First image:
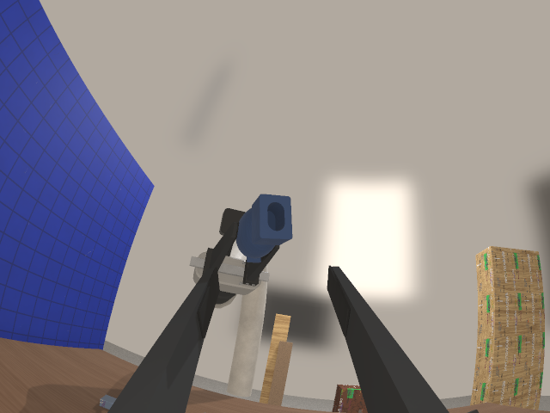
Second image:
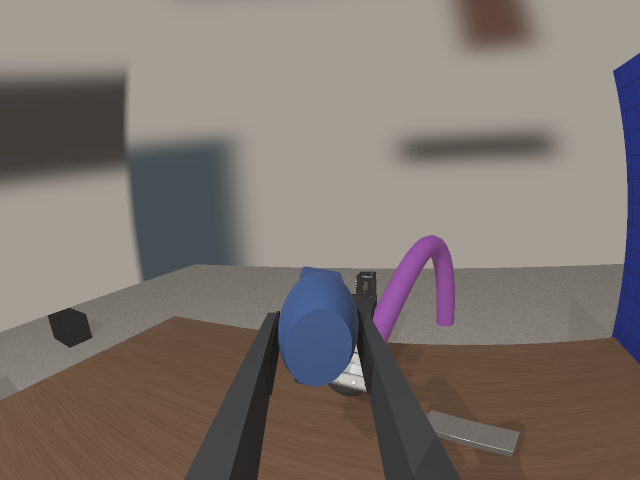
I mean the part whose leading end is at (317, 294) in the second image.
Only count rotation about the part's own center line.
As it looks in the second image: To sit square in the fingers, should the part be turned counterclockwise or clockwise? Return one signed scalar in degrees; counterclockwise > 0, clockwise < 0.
10
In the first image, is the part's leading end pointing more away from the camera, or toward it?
Toward
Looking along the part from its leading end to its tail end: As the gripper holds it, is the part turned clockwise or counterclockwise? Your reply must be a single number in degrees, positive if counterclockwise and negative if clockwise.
10
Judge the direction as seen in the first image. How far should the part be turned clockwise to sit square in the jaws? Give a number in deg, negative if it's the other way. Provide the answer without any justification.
10
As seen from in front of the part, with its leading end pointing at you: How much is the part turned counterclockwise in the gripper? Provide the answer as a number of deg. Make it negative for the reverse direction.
10
